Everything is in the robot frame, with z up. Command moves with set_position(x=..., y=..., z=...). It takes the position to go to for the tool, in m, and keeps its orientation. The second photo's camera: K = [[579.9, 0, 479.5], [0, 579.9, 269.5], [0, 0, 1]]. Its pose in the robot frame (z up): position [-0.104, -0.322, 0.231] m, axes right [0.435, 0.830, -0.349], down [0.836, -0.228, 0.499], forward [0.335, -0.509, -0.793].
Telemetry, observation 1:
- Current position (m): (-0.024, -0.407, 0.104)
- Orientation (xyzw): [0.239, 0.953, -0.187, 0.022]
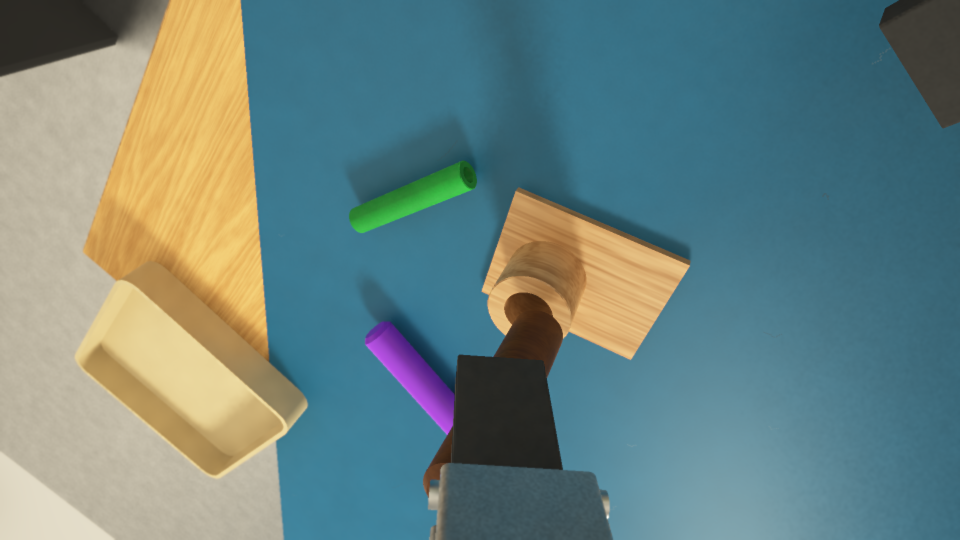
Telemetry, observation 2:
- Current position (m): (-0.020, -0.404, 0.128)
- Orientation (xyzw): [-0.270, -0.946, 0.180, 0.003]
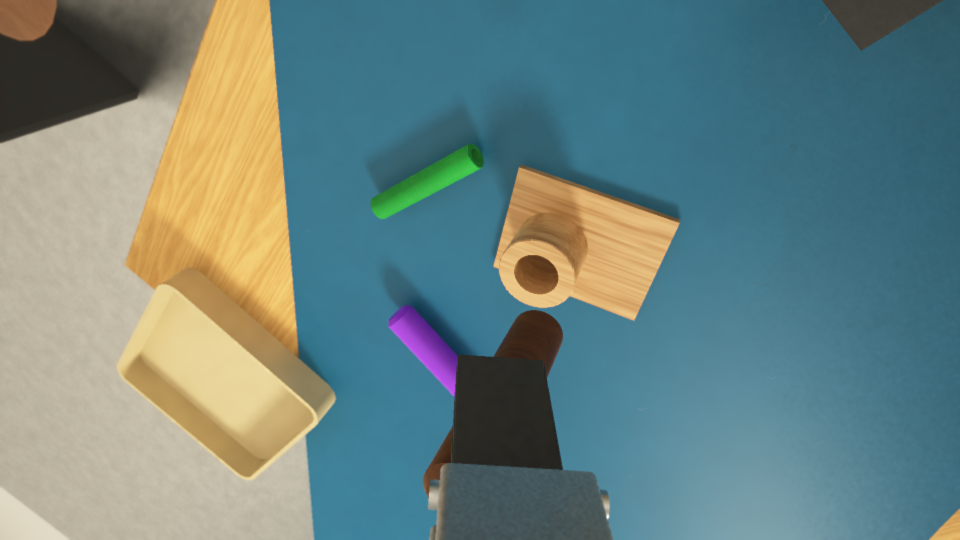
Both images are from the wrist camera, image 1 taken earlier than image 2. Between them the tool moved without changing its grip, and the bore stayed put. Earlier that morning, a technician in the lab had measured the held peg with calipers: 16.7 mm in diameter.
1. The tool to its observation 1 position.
set_position(x=-0.024, y=-0.407, z=0.104)
